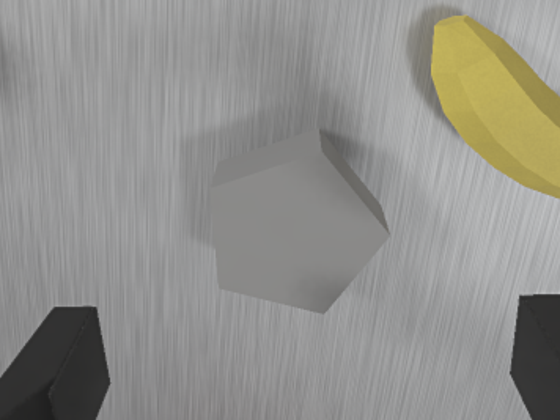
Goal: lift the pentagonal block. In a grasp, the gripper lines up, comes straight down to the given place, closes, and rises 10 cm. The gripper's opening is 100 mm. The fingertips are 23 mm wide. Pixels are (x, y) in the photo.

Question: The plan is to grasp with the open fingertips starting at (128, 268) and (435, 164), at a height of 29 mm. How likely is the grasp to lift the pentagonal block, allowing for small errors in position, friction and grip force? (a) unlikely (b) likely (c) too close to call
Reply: a
